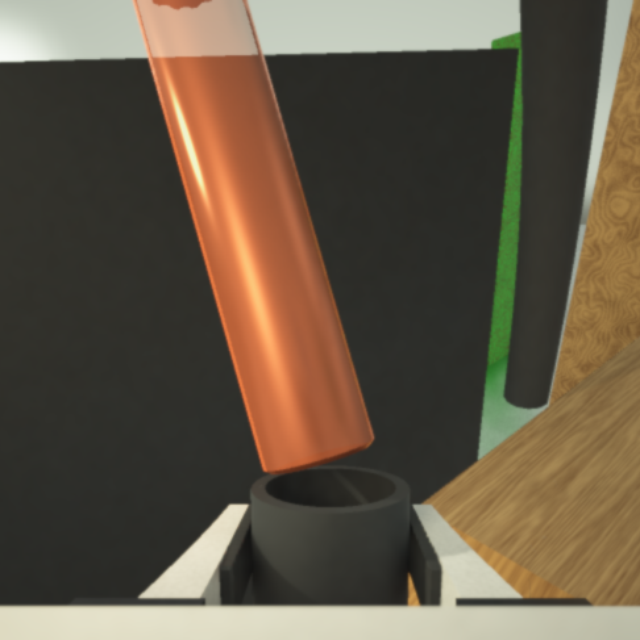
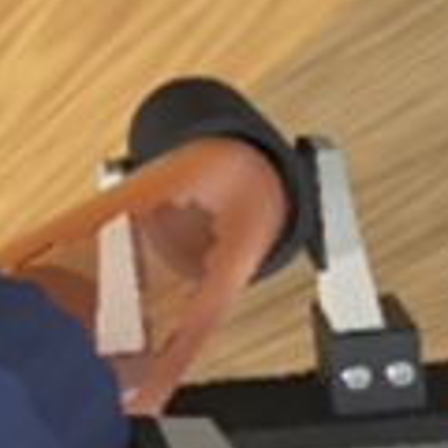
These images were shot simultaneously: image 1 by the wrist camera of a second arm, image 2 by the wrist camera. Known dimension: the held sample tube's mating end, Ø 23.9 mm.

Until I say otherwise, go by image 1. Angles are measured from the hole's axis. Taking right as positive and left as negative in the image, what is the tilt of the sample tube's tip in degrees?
16°

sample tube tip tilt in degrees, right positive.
16

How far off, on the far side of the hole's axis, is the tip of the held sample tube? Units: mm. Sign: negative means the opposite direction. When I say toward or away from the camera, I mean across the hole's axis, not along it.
+1.9

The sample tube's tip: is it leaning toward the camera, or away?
toward

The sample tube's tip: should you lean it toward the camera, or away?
away

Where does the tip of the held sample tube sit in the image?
[320, 457]

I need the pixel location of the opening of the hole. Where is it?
[330, 484]

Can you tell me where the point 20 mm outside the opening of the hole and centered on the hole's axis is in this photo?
[330, 387]

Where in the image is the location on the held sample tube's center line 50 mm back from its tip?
[256, 232]

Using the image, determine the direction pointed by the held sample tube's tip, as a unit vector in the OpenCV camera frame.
[0.27, 0.96, -0.03]

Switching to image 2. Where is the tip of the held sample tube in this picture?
[217, 201]

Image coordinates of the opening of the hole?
[226, 203]

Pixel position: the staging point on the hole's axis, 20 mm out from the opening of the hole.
[241, 232]

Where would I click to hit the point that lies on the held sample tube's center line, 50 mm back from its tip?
[152, 260]

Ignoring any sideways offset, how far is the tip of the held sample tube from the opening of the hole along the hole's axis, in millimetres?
5.2 mm

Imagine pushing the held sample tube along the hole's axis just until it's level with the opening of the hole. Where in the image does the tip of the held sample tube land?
[213, 195]

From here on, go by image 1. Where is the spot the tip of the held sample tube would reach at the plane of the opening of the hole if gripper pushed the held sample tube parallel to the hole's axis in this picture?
[320, 482]

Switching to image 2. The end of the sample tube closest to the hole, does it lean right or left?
It leans right.

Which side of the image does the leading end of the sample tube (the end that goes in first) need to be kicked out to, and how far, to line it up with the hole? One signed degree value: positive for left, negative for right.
17°
